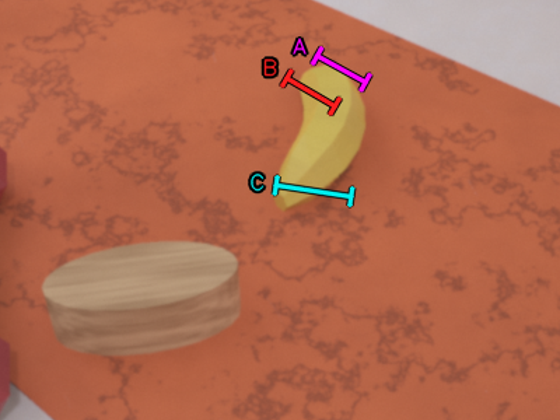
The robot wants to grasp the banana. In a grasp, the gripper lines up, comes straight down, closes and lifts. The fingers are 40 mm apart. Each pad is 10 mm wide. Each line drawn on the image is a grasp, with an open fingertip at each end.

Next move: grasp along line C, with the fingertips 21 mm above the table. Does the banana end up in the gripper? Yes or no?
No
